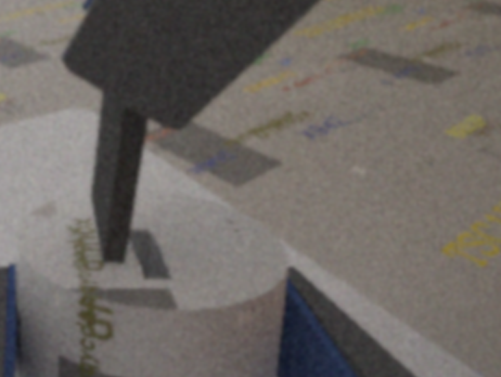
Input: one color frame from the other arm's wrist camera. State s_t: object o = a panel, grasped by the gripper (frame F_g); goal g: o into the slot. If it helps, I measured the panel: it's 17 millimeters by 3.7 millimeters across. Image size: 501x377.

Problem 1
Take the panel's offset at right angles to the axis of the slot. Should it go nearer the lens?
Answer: Yes
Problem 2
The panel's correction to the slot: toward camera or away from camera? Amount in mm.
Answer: Toward camera, 2.0 mm.
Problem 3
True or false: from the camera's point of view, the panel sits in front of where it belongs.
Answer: False
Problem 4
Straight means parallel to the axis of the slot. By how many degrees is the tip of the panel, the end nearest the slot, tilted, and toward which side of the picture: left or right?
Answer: 5° to the left
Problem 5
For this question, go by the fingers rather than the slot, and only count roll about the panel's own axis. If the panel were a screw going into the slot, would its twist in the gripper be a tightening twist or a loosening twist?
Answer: It would be a loosening twist of 14 degrees.
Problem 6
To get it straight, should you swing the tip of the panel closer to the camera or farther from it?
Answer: closer
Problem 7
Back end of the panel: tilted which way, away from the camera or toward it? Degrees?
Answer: Toward the camera, 16°
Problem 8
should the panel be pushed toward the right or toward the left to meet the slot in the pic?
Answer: toward the right
